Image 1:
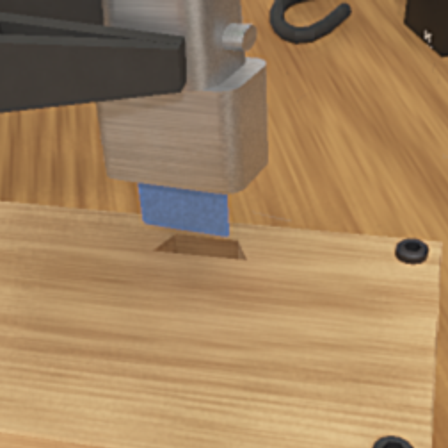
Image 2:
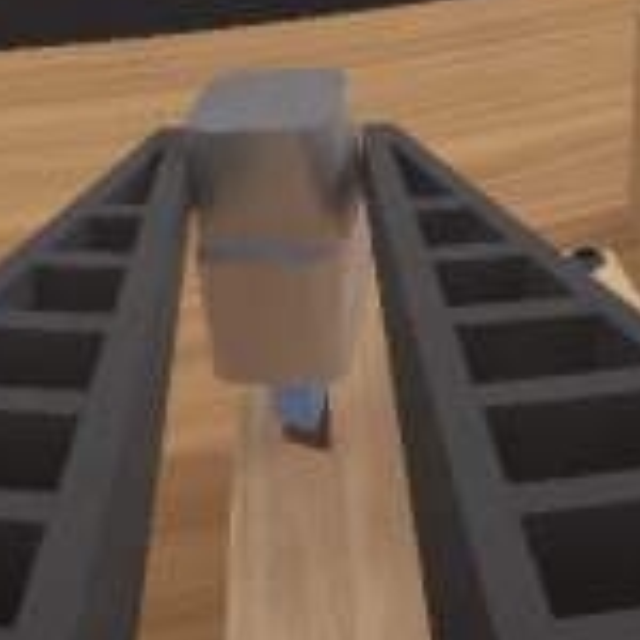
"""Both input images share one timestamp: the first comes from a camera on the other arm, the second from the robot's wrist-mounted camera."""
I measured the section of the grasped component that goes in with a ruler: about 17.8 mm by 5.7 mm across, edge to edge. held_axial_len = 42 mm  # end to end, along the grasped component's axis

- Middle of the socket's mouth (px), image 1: (202, 246)
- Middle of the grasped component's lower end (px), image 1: (192, 223)
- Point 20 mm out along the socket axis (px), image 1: (197, 148)
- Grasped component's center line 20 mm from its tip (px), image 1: (182, 116)
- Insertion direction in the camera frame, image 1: [0.04, 0.69, 0.73]
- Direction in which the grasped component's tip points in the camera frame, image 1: [0.07, 0.76, 0.65]
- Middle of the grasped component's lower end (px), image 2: (306, 392)
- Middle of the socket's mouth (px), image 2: (306, 414)
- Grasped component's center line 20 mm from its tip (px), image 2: (289, 263)
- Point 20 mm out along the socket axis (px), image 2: (305, 285)
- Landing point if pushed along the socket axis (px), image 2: (306, 421)
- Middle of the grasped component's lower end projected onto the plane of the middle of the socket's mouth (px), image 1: (193, 245)
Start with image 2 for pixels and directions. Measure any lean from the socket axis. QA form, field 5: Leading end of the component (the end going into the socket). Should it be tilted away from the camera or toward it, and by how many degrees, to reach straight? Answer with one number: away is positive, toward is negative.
-3°
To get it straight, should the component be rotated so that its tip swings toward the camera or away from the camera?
Toward the camera
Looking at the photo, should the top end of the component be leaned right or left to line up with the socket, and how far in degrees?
Right, 6°
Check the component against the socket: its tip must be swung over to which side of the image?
Left
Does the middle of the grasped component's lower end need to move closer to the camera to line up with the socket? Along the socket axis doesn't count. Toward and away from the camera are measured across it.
No
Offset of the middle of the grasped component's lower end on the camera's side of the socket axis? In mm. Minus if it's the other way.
1.8
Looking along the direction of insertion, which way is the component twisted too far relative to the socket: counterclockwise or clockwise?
clockwise
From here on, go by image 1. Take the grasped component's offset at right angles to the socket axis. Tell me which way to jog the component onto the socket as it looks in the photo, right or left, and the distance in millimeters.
Right, 1.7 millimeters
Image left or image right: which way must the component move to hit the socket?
Image right
